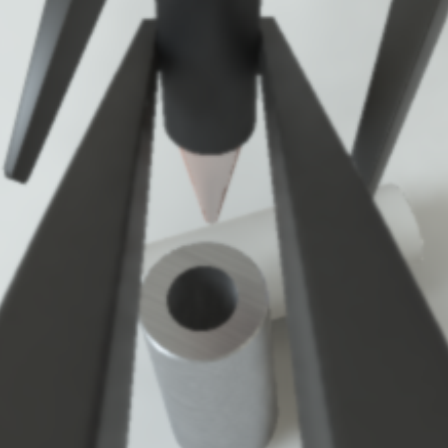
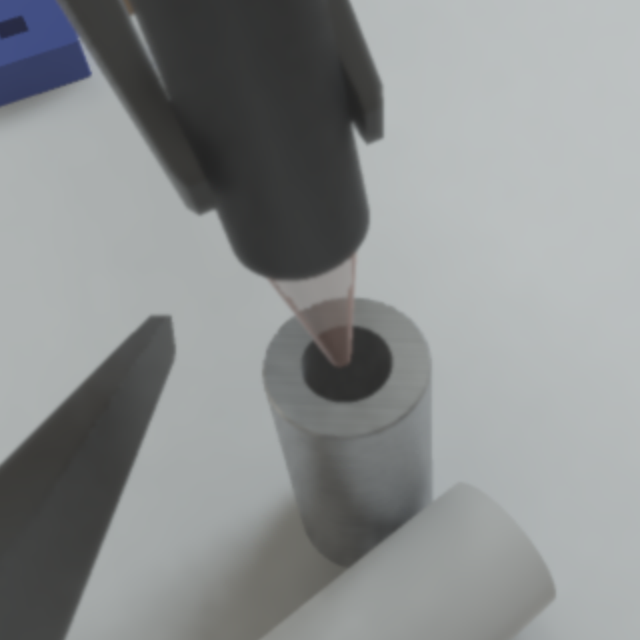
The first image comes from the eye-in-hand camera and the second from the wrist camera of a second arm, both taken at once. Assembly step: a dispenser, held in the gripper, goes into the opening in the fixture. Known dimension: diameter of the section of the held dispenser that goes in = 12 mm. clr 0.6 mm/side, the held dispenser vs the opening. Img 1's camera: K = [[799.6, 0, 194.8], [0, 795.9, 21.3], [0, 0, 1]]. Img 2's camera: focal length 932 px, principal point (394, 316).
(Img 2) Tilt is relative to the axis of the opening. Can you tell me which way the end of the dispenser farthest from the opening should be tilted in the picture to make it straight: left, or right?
Right

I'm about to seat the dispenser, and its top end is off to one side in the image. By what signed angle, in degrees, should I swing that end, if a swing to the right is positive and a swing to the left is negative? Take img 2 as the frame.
5°

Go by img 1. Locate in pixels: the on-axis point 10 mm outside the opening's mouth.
(196, 267)

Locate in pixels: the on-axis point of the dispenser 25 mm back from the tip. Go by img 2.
(301, 231)

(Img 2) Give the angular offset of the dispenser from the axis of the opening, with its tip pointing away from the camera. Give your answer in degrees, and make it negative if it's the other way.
1

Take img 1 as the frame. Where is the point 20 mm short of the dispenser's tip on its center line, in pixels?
(210, 145)

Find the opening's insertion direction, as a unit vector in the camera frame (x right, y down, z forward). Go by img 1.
[0.10, 0.75, 0.65]

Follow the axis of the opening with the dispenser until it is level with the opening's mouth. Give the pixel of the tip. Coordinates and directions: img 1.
(217, 259)

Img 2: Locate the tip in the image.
(340, 358)

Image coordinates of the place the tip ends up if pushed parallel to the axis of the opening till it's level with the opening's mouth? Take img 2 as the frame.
(348, 413)

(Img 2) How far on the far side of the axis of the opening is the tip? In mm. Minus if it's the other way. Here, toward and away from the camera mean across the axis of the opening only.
-8

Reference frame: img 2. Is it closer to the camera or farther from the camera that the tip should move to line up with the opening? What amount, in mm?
8 mm farther

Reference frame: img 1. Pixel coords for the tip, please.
(211, 218)

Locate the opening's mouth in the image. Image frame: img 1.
(202, 297)

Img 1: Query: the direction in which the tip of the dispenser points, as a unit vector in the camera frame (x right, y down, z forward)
[0.02, 0.75, 0.66]

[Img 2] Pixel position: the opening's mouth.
(346, 363)

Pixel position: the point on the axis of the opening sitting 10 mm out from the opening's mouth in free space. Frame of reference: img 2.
(340, 322)

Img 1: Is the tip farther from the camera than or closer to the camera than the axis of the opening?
Farther

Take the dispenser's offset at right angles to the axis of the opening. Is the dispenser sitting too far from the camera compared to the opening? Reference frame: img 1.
Yes
